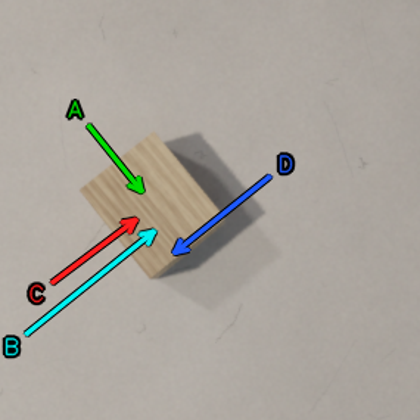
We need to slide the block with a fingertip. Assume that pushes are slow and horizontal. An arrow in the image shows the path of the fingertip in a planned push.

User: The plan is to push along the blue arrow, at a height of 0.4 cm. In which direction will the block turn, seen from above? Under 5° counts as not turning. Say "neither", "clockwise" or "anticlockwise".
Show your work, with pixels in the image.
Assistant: The push goes from [269, 176] to [175, 252].
In the image, it goes mostly left.
The center of mass is at [154, 207].
The push's line passes below the center of mass.
Pushing left, below the center of mass, turns it clockwise.
Answer: clockwise
